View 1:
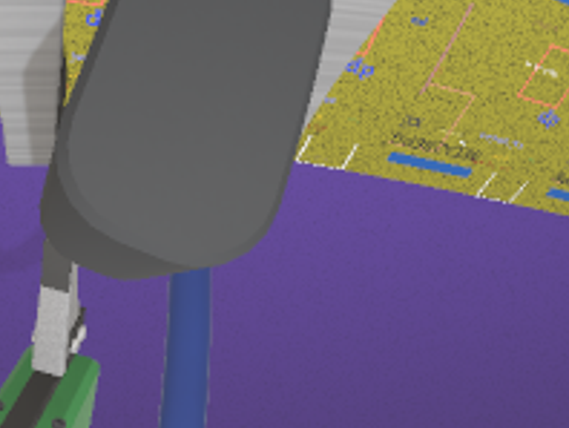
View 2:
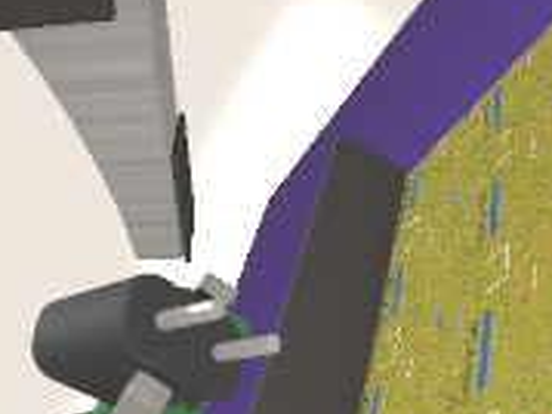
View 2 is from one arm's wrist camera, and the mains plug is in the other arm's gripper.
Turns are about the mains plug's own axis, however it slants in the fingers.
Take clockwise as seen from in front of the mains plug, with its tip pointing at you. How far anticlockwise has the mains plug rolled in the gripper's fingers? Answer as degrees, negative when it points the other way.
23
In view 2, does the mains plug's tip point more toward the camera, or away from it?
Toward
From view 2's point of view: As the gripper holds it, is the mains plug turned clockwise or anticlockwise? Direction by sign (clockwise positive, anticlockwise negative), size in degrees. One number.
-23
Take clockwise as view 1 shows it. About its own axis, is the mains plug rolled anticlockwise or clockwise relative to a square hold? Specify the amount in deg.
Clockwise, 23°
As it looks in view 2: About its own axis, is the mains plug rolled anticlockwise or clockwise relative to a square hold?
Anticlockwise
